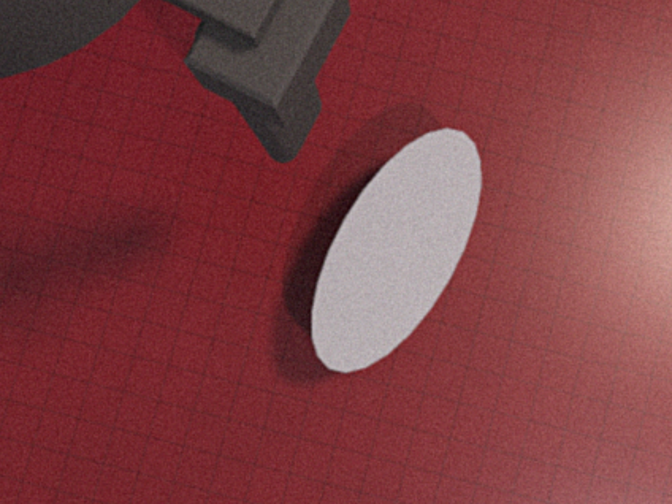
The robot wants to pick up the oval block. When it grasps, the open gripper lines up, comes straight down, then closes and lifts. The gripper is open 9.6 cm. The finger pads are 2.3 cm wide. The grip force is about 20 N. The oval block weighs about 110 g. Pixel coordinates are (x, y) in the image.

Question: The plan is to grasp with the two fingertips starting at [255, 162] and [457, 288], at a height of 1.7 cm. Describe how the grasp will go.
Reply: It's held firmly, and lifts cleanly.
